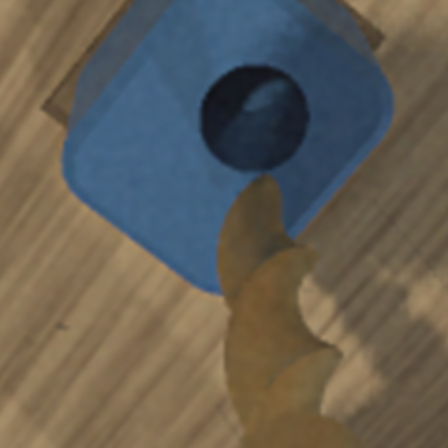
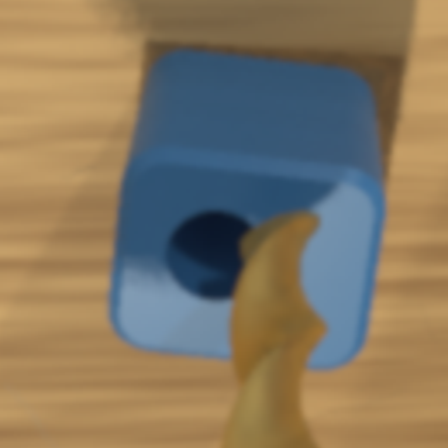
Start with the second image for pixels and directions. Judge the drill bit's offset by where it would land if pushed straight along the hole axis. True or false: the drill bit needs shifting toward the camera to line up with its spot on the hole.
False
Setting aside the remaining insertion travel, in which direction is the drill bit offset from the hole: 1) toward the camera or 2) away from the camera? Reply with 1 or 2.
1
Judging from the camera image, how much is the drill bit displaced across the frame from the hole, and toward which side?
7.5 mm toward the right
